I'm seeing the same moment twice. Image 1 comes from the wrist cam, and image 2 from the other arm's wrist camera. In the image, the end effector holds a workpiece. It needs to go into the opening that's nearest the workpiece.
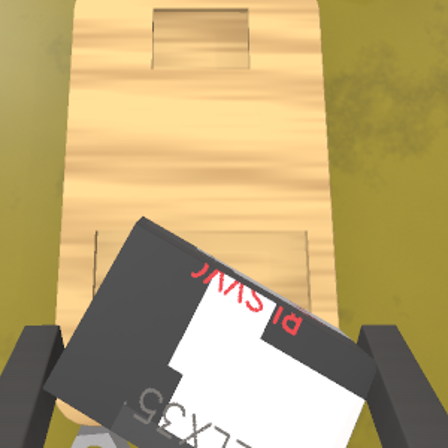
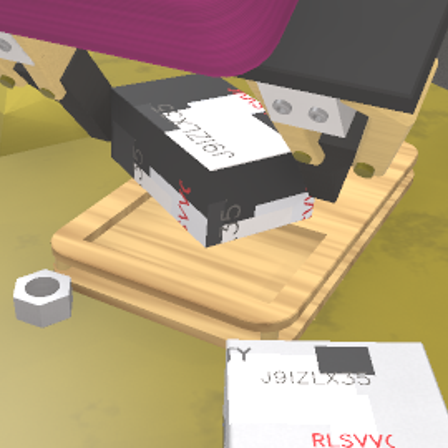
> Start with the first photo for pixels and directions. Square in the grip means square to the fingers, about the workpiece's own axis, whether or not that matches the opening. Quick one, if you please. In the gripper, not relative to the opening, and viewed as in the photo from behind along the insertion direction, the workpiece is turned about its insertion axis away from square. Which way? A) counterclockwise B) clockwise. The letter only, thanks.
B
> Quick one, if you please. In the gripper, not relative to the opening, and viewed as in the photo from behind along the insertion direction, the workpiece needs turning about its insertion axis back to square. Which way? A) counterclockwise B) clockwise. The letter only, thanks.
A
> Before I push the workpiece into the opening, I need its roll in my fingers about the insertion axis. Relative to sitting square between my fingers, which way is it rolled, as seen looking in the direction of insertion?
Clockwise
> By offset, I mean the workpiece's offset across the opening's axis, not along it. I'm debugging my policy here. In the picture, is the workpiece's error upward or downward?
Downward
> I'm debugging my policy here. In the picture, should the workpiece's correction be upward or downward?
Upward
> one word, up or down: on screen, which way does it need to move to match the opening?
up
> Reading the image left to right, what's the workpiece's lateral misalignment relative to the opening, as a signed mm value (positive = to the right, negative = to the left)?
+0.7 mm
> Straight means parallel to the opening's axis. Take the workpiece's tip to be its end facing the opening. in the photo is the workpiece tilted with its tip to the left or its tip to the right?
left
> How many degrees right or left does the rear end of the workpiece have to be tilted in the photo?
2.7° left.
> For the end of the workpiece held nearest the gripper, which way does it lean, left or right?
right
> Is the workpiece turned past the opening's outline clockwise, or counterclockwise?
clockwise
